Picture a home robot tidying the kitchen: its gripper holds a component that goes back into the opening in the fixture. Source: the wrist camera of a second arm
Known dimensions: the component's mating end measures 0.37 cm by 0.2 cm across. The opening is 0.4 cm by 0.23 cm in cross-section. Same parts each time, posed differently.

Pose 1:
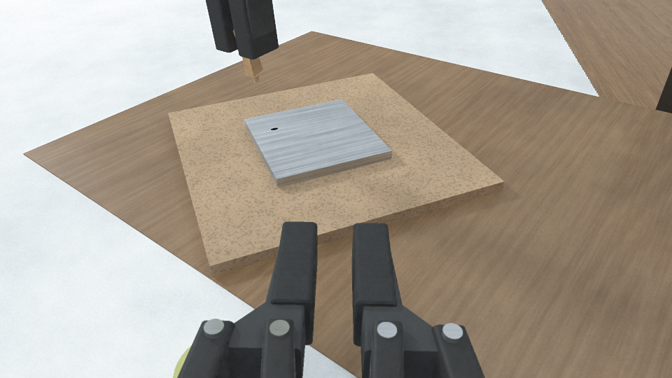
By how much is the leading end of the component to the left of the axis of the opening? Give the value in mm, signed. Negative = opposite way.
+6

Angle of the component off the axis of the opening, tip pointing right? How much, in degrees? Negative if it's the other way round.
+6.5

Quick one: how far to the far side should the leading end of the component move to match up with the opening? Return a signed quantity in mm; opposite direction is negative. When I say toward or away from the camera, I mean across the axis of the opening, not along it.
+1

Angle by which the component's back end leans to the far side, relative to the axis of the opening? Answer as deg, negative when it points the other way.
-8.5
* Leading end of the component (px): (256, 81)
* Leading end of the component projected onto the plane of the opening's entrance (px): (263, 131)
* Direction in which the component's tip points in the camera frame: [0.12, 0.70, 0.71]
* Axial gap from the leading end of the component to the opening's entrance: 29 mm

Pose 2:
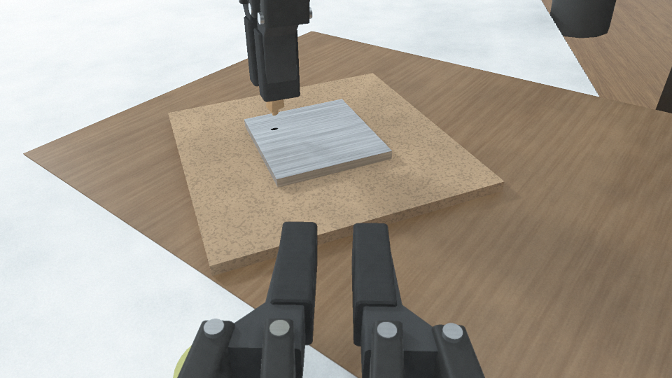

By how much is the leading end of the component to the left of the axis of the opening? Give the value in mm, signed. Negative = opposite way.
-1

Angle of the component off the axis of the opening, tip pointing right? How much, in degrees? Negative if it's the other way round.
-4.3

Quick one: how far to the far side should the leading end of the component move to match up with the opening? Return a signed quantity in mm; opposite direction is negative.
+4
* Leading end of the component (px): (275, 114)
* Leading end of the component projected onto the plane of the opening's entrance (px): (277, 132)
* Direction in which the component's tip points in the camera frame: [-0.09, 0.60, 0.79]
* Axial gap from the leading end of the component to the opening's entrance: 11 mm
